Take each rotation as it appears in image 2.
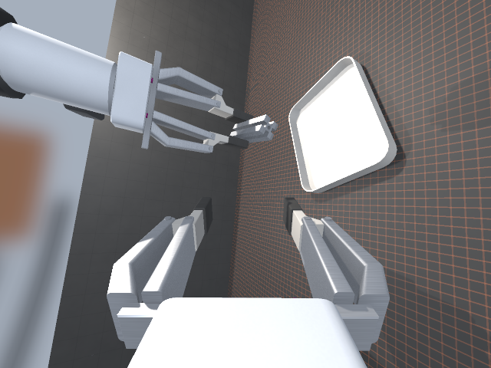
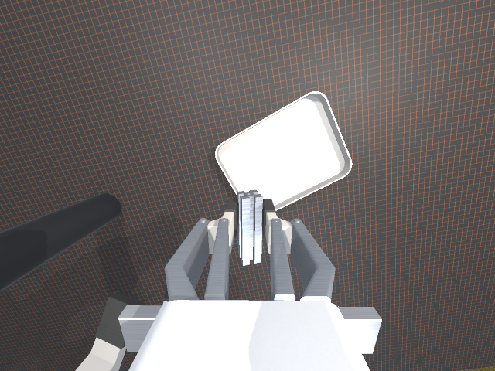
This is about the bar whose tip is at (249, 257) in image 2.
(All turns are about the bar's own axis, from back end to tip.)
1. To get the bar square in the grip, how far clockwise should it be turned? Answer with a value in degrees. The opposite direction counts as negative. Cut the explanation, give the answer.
+17
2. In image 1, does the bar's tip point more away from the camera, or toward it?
Toward
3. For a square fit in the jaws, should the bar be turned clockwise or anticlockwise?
Clockwise
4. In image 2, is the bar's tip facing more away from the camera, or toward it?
Away
